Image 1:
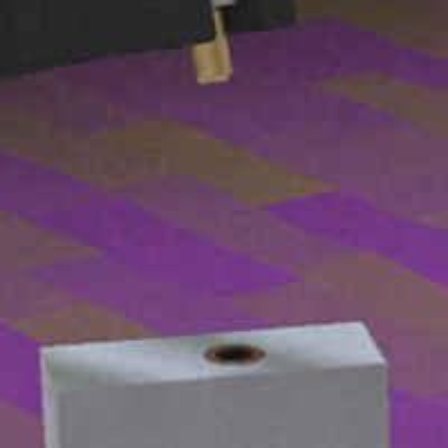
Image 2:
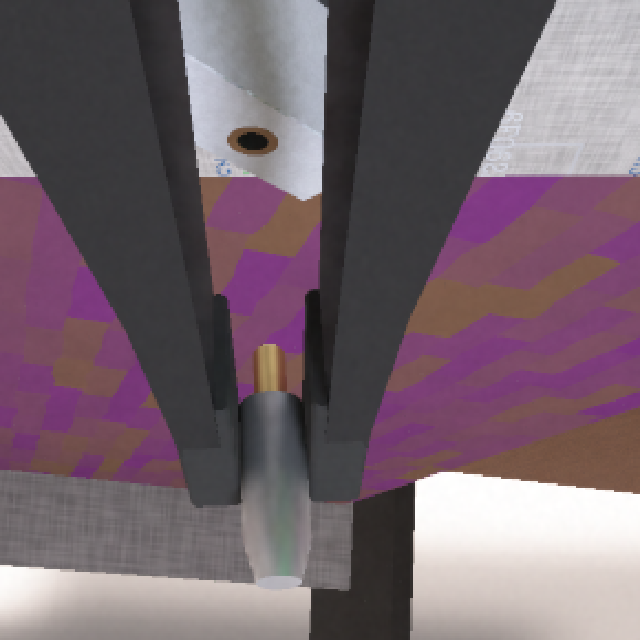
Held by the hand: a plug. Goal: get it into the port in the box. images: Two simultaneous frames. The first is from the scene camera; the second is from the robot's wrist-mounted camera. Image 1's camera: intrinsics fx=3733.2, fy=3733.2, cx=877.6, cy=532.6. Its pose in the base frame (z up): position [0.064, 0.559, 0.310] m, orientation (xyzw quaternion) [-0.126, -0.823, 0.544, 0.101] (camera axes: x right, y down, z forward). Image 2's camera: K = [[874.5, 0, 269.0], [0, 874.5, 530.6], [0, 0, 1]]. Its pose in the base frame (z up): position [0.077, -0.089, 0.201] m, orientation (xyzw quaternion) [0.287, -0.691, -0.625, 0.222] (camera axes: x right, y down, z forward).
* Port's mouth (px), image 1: (234, 354)
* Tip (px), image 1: (214, 81)
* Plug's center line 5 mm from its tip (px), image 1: (208, 48)
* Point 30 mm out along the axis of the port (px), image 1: (226, 164)
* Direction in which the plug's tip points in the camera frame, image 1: [0.15, 0.97, 0.19]
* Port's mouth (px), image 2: (252, 141)
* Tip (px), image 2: (268, 350)
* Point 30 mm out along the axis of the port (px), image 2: (243, 301)
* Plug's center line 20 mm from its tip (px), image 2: (273, 456)
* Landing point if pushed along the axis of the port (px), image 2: (280, 124)
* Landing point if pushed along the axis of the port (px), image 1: (225, 338)
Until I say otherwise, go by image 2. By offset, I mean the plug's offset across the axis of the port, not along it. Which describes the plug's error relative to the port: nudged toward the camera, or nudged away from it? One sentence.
It's nudged toward the camera.
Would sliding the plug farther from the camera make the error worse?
No
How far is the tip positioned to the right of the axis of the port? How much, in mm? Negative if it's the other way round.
5
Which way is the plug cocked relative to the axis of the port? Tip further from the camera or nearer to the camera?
Further
